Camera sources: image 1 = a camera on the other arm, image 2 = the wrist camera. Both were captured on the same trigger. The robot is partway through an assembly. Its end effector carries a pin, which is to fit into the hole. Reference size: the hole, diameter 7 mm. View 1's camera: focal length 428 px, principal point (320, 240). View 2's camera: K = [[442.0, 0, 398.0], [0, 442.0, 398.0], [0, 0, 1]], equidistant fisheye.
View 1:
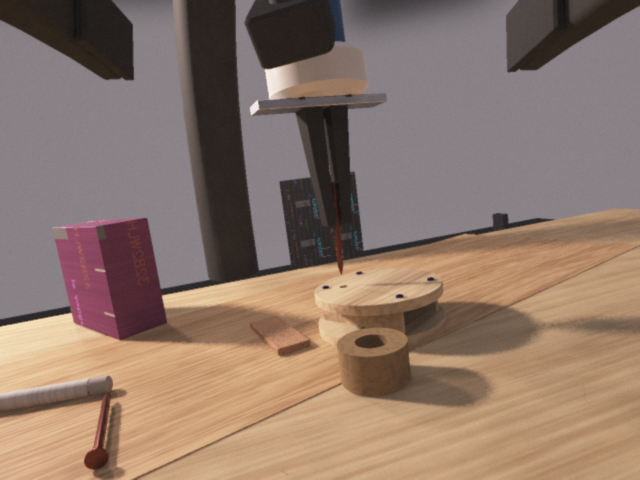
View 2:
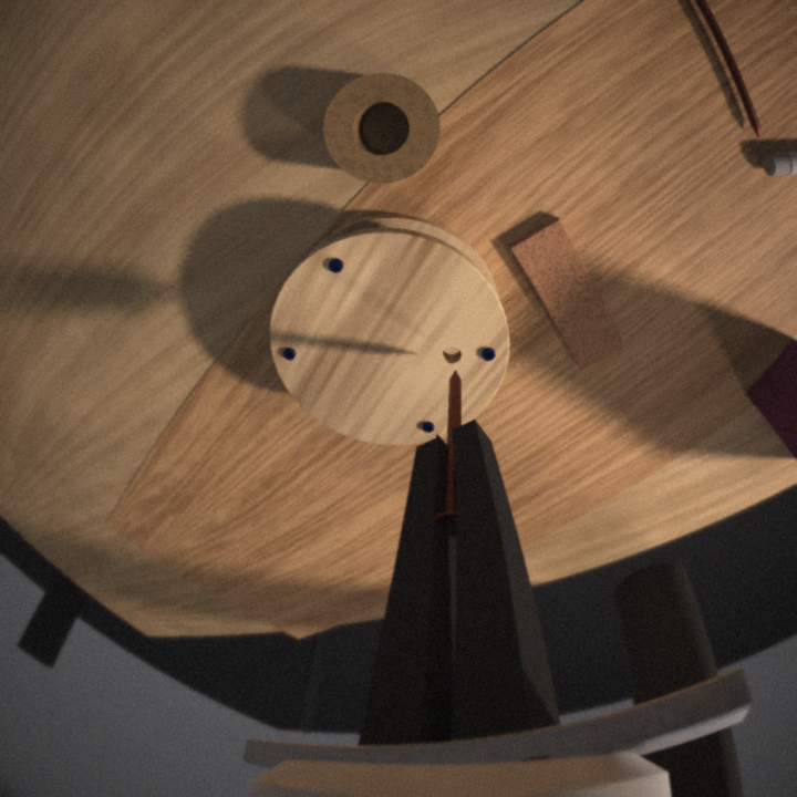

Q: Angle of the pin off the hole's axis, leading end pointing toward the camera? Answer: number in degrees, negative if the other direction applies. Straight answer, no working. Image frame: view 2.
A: 1

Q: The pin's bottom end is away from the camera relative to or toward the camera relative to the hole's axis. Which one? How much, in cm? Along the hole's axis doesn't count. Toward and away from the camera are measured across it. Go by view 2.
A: away, 0.2 cm

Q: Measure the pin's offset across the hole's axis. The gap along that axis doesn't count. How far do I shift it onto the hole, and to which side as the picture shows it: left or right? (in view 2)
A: 1 mm to the left
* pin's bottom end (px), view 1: (341, 275)
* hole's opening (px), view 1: (344, 286)
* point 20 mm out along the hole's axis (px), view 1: (340, 259)
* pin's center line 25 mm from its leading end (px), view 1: (338, 240)
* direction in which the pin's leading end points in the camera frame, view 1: [0.09, 0.99, 0.14]
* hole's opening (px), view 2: (451, 355)
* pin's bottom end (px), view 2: (455, 370)
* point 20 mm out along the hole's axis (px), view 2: (453, 385)
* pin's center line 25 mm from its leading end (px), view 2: (454, 415)
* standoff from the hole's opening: 0.8 cm
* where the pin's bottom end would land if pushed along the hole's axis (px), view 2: (454, 359)
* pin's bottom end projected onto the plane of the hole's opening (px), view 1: (342, 286)
